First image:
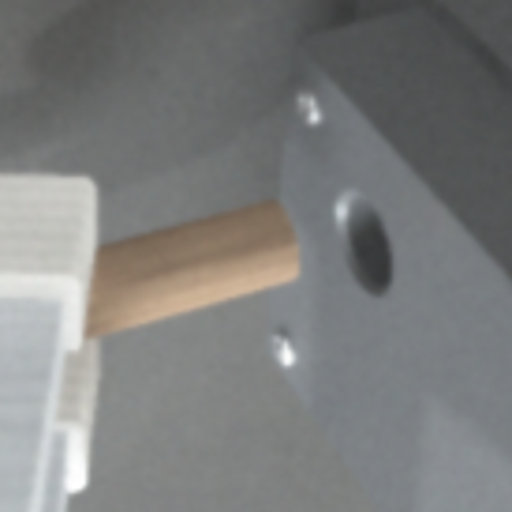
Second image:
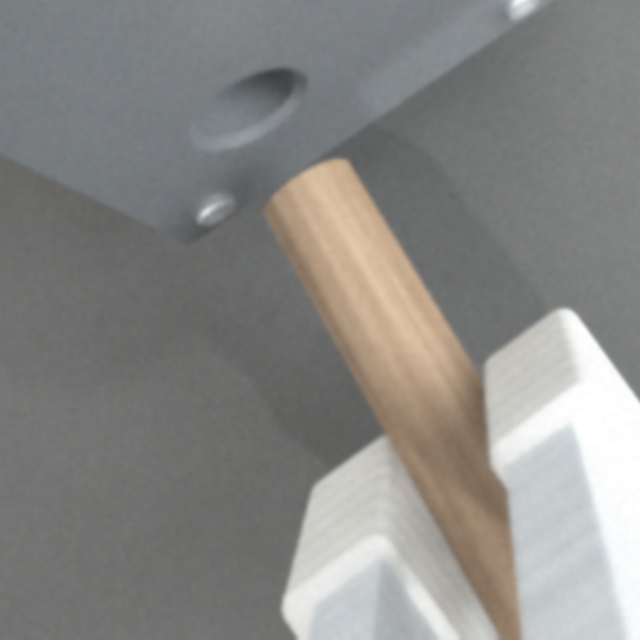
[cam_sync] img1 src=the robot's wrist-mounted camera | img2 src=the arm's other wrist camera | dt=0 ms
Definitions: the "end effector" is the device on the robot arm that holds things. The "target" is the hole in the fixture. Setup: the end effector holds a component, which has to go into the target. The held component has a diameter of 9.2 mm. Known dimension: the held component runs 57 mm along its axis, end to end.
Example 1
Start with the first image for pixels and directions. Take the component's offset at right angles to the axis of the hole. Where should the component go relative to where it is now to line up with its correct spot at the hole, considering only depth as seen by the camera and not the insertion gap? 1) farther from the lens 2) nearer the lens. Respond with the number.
2
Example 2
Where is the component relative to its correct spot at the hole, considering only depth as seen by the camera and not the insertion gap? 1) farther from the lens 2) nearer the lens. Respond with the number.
1
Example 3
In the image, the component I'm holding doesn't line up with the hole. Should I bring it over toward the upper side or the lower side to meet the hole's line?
lower
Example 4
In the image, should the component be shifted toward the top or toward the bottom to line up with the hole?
Toward the bottom
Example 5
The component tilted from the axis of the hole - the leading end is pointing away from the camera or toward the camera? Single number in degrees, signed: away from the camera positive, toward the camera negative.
-4
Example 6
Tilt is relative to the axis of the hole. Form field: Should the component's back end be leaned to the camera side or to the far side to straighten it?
The back end should be leaned 4° to the camera side.
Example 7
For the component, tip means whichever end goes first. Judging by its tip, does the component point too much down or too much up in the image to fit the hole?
down
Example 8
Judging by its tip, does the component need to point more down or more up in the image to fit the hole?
up
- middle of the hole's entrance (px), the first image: (363, 243)
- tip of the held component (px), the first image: (282, 239)
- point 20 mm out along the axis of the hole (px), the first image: (206, 296)
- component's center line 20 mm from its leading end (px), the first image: (116, 285)
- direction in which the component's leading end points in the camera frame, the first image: [0.91, -0.17, 0.38]
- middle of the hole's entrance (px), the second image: (249, 110)
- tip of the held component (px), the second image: (307, 189)
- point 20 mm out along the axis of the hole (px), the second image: (348, 294)
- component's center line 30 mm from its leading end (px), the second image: (483, 491)
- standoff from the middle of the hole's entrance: 7.9 mm
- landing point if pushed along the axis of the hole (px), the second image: (271, 122)
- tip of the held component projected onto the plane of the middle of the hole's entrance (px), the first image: (341, 219)
